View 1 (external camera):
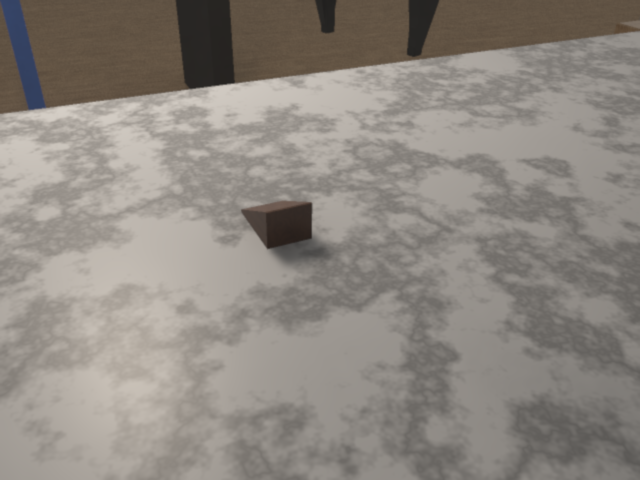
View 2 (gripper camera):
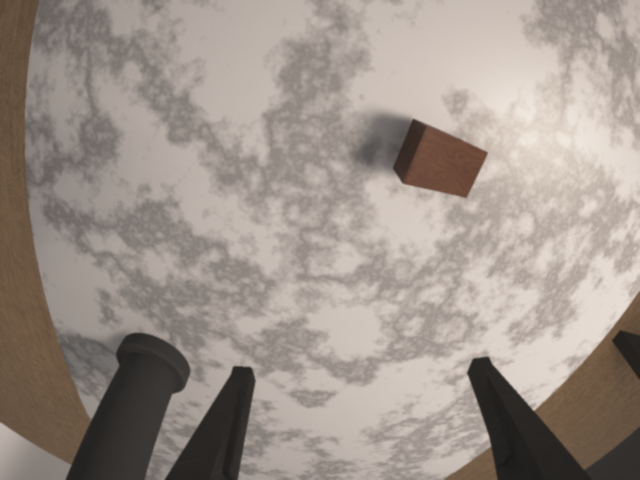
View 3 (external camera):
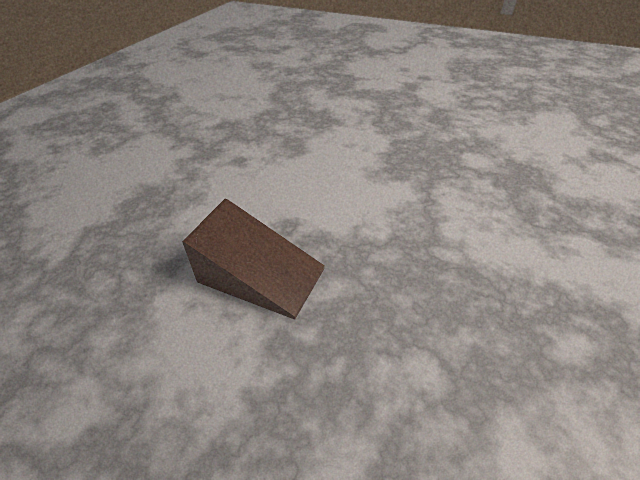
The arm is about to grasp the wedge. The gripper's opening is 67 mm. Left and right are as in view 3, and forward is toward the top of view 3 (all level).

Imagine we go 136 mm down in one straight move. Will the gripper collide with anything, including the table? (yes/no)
no
